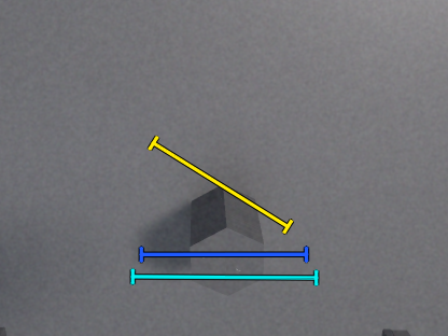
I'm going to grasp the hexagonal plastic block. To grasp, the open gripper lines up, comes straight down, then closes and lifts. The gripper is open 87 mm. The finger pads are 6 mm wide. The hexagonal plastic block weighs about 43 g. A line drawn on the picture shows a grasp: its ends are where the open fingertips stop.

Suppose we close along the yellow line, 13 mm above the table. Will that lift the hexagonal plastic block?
No.
